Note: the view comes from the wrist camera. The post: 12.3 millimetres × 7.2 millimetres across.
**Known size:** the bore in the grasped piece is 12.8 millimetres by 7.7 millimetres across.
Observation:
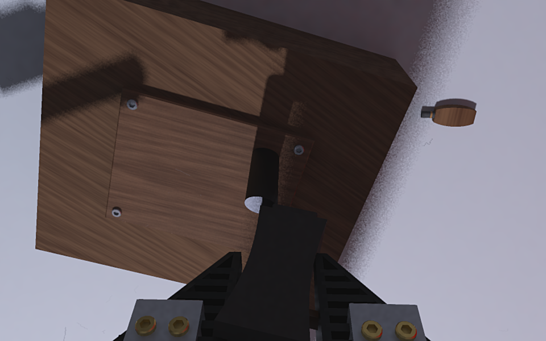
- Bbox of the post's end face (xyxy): [244, 196, 277, 214]

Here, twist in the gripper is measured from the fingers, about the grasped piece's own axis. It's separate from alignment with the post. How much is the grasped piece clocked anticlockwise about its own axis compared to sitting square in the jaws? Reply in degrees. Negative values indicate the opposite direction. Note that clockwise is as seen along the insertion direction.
-8

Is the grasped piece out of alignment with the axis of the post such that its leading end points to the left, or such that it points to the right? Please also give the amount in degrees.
9 degrees right

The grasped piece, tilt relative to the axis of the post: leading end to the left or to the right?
Right
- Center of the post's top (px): [261, 205]
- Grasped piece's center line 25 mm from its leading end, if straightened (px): [293, 265]
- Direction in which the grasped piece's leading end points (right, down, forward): [0.18, -0.44, 0.88]
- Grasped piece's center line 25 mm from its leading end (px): [282, 263]
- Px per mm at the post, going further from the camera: 2.3
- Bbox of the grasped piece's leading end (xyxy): [268, 202, 318, 238]

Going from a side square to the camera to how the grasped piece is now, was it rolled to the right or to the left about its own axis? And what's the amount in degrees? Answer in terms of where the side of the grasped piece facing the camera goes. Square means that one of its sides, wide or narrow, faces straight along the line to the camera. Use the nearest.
3 degrees left
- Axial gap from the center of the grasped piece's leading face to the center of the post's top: 2.6 mm
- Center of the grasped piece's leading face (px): [293, 220]
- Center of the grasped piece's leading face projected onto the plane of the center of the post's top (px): [293, 216]

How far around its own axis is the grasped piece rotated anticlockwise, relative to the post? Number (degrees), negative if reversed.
8

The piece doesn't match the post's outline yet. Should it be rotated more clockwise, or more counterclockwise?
It should be rotated more clockwise.

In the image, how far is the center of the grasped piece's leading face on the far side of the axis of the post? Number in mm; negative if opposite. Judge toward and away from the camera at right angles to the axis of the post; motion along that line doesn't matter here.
4.3

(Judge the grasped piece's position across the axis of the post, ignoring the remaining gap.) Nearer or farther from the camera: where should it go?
nearer

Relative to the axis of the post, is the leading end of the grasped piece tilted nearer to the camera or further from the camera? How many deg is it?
2 degrees further

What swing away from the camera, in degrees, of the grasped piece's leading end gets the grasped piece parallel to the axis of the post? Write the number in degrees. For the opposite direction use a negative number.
-2
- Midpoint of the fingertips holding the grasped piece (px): [277, 260]
